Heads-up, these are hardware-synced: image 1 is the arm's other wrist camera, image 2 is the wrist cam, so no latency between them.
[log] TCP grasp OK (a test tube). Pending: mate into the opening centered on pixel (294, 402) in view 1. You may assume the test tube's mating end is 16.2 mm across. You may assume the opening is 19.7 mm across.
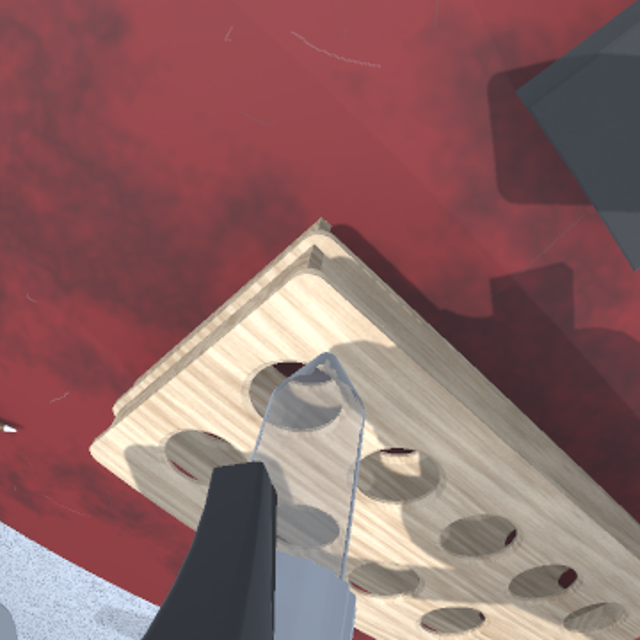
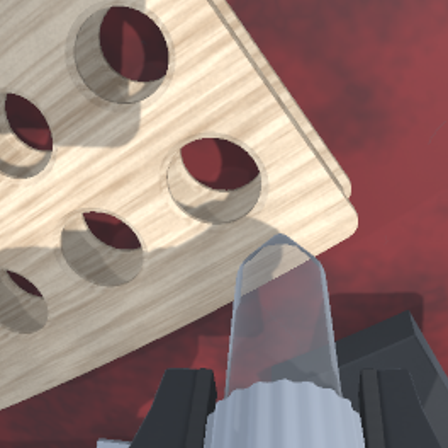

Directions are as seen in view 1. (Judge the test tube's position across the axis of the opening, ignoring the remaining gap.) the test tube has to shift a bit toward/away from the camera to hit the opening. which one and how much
away, 16.6 mm
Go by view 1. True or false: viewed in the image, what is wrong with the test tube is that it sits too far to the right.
True
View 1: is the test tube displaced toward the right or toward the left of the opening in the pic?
toward the right
